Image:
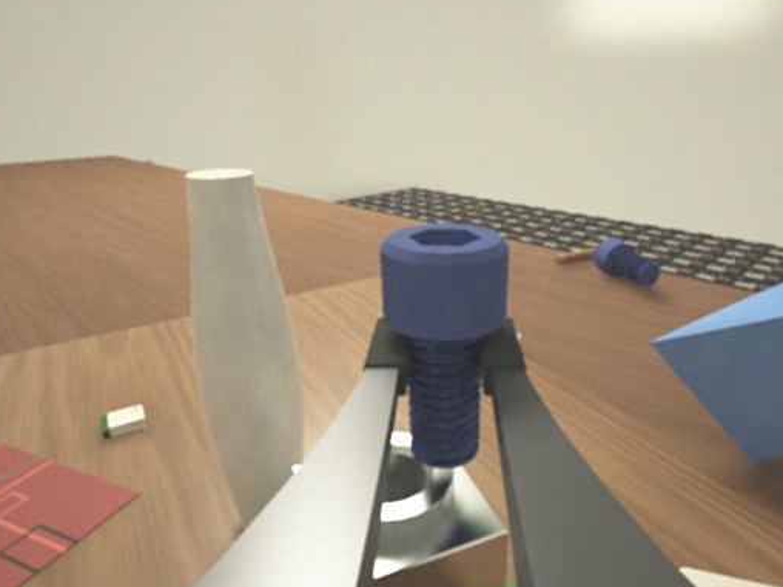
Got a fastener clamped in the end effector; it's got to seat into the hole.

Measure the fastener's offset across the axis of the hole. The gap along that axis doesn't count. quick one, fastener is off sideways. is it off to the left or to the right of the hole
to the right
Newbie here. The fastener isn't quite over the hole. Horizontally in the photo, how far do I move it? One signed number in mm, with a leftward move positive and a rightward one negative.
+15.5 mm
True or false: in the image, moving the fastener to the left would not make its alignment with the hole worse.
True
